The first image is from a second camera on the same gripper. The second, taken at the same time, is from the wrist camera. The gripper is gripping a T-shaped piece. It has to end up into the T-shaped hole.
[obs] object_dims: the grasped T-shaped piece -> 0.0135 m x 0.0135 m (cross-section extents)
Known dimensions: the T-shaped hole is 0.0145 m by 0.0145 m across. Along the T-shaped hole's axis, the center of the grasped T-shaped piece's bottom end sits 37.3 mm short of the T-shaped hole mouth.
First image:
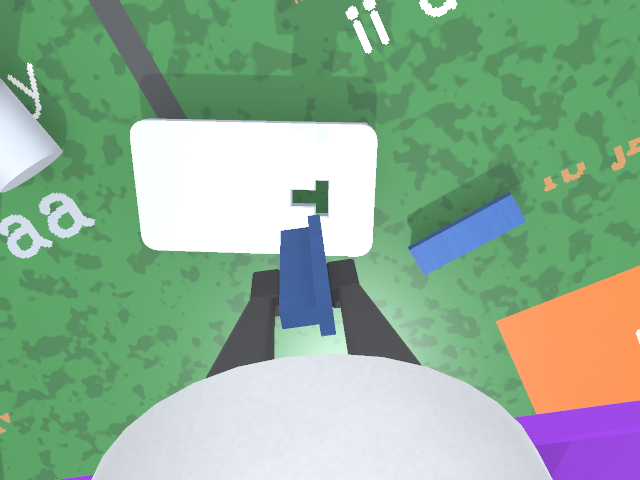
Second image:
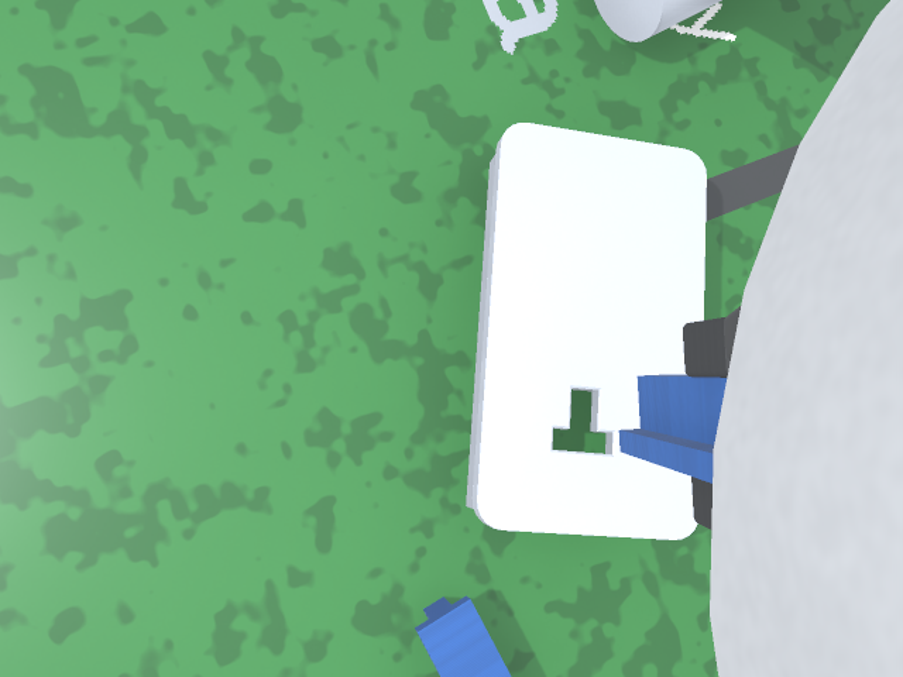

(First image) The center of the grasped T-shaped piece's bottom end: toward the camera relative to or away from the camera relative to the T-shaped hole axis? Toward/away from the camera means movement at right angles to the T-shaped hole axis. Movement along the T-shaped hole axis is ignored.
Away

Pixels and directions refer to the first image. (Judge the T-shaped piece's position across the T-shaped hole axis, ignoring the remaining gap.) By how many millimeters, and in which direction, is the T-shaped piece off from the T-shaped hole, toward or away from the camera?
1.6 mm away from the camera

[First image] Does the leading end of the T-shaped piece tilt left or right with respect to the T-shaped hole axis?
Left

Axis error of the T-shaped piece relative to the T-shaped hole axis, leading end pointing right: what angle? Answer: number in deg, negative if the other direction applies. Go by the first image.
-7

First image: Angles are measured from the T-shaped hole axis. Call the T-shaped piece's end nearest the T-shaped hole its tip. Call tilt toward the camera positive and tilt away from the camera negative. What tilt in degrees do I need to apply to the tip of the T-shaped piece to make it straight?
-5°

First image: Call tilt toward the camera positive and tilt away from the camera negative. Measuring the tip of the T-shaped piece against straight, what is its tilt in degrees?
+5°

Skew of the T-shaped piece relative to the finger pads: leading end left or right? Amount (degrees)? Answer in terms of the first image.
0°

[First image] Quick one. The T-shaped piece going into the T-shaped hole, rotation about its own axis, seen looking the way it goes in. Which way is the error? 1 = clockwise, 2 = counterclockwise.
2

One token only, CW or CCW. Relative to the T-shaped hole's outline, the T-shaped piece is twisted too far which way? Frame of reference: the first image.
CCW
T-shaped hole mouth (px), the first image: (309, 198)
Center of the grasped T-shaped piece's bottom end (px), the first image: (302, 235)
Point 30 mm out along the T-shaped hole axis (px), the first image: (303, 223)
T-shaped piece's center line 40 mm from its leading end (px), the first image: (306, 303)
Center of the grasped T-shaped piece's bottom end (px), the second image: (654, 412)
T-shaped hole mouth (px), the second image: (584, 420)
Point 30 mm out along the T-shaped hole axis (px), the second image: (644, 414)
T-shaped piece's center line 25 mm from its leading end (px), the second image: (715, 421)
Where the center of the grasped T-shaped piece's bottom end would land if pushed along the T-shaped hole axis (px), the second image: (578, 419)
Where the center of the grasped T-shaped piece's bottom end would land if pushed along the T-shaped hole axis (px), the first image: (309, 202)

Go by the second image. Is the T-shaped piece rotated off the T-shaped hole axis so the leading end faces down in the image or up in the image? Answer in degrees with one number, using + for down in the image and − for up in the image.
-5
